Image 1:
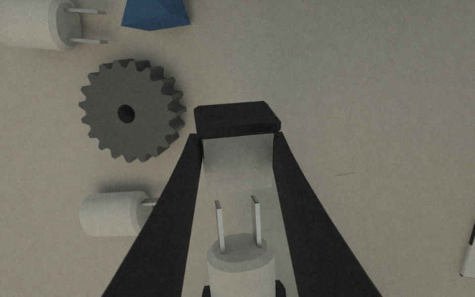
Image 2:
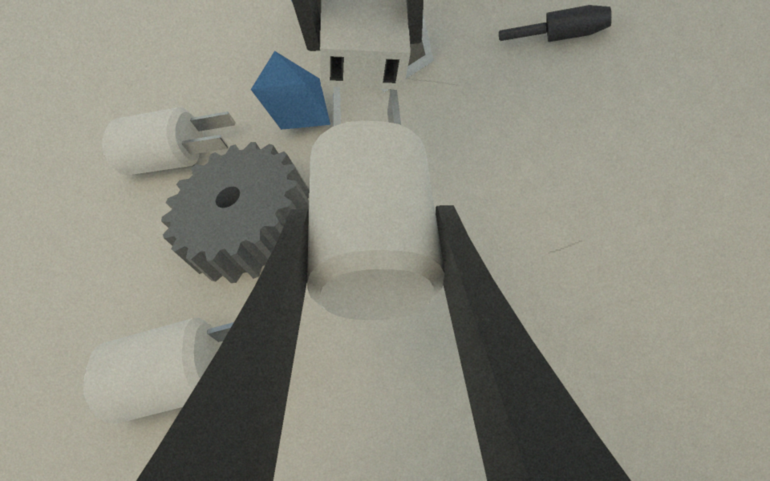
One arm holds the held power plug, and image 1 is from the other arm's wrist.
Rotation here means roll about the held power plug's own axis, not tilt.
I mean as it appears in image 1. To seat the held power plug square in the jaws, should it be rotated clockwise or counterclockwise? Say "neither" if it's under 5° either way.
clockwise

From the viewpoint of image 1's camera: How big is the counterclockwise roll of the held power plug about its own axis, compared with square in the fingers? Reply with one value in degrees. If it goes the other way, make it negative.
6

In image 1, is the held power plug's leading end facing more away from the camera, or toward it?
toward
